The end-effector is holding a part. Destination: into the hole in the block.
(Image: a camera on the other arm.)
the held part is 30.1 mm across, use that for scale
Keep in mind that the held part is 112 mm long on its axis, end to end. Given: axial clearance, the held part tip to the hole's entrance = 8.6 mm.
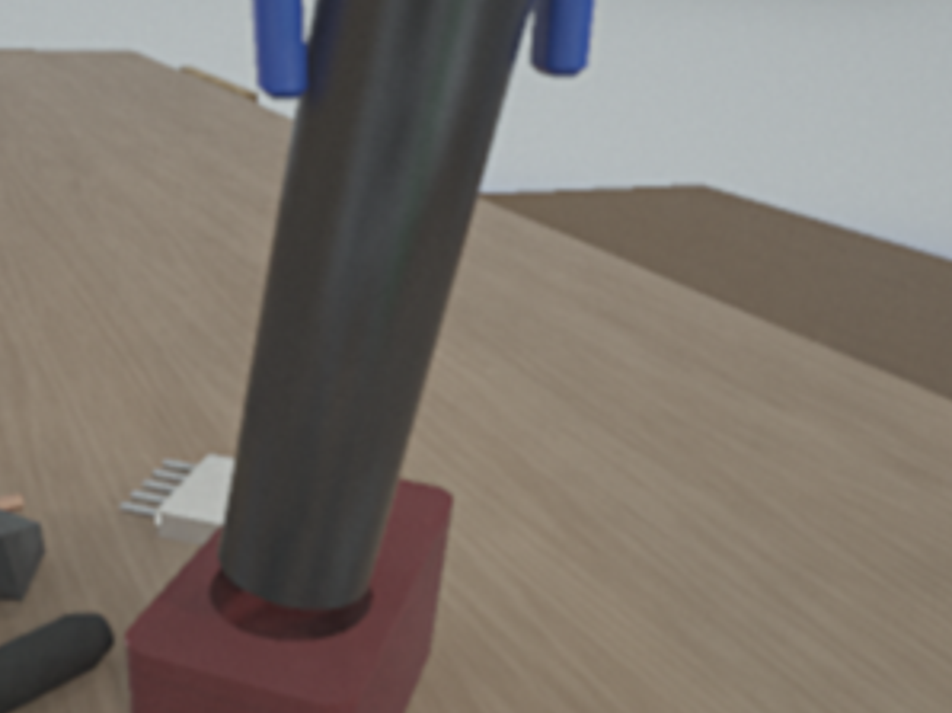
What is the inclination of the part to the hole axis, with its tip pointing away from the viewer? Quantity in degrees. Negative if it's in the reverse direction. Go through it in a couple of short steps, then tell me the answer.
If it were straight, the part would be seen about 57° from end-on
It's seen about 59° from end-on
Its rear end leans 59 - 57 = 2° away from the viewer, so its tip points toward the viewer
Answer: -2
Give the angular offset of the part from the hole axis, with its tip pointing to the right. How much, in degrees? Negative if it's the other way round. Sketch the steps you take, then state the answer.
Tip at (294,563)
50 mm back along its center line: (351,311)
If it were straight, that would be at (307,308)
The difference has a component of 44.6 px to the right
At about 6.06 px/mm, that's 44.6 / 6.06 = 7.4 mm
Its rear end leans asin(7.4 / 50) = 9° that way, so its tip points to the left
Answer: -9
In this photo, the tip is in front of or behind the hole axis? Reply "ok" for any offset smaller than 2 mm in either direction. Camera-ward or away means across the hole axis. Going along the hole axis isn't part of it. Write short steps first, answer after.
Tip at (294,563), hole at (291,591)
Gap along the axis ≈ 8.6 mm
Pushed straight in, it lands at (292,599)
Its miss has a component of 8.4 px toward the viewer
Scale that way ≈ 2.86 px/mm
Offset = 8.4 / 2.86 = 2.9 mm
Answer: In front
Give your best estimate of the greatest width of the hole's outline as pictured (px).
164 px
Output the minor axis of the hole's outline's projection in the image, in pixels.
93 px
